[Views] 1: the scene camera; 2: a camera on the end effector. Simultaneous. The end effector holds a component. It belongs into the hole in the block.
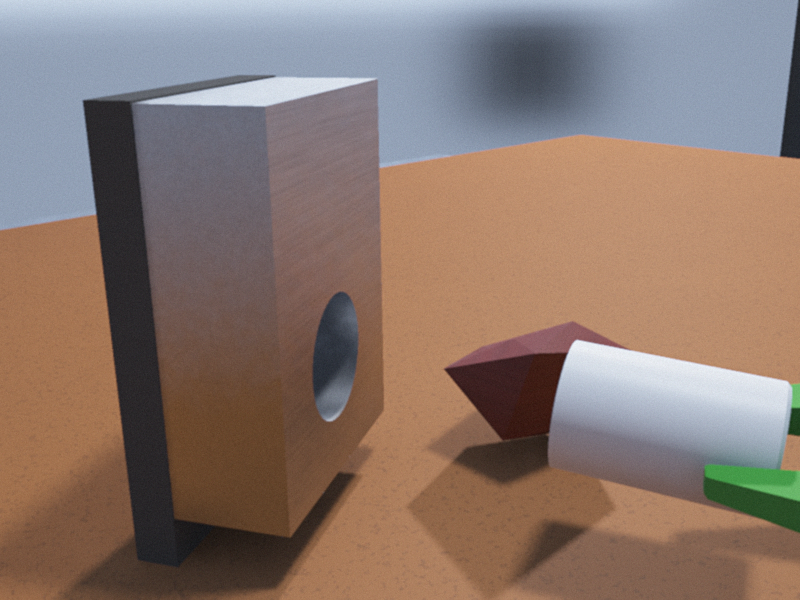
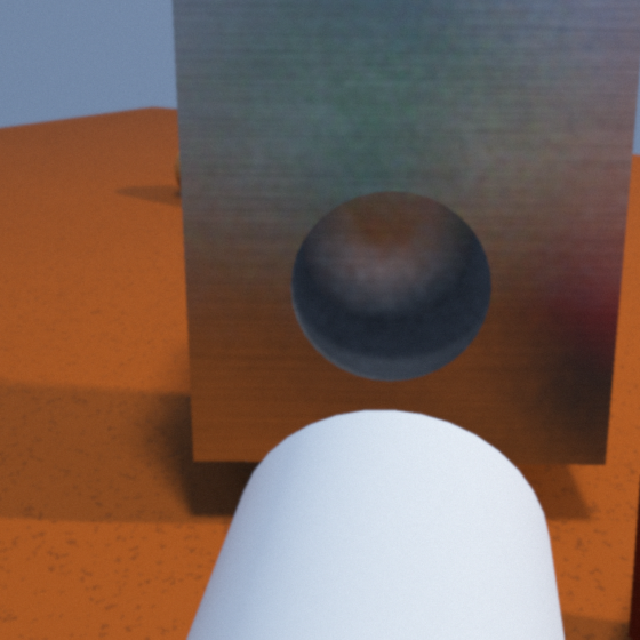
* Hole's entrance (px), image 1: (336,356)
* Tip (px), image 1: (565,403)
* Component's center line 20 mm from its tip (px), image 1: (650,422)
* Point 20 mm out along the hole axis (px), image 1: (412,363)
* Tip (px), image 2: (390,547)
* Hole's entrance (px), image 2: (391,288)
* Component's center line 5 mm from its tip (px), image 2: (385,585)
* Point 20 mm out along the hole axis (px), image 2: (394,337)
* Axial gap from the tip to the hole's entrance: 57.9 mm
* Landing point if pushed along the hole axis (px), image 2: (382,321)
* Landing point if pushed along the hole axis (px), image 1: (335,378)

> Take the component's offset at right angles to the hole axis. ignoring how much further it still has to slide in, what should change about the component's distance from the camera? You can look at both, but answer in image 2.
make it closer

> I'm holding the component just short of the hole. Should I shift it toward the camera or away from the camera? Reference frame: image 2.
I should shift it toward the camera.

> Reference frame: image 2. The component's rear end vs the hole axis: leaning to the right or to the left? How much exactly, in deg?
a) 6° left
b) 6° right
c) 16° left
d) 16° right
a

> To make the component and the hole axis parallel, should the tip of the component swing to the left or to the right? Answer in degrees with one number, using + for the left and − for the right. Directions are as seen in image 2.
6

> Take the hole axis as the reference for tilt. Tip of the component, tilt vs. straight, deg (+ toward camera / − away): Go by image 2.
4°

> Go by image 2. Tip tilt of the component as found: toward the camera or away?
As found, the tip is tilted 4° toward the camera.

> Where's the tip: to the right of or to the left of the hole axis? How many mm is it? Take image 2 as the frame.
1.6 mm left

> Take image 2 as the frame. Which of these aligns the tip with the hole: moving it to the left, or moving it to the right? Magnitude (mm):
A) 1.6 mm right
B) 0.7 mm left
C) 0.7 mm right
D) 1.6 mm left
A
